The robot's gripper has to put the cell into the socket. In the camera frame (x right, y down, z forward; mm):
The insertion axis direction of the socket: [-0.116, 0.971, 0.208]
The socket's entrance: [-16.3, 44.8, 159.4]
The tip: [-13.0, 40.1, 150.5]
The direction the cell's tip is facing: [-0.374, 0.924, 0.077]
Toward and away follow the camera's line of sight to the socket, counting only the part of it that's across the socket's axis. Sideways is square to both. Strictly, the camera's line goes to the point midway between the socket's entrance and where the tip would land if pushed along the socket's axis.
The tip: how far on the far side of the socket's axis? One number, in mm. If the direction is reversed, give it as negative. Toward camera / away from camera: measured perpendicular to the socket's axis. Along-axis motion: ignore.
-8
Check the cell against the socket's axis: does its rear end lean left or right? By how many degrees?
right, 15.6°
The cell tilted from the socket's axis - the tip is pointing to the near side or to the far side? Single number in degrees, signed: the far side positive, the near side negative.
-6.4
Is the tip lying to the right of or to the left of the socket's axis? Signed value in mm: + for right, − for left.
2
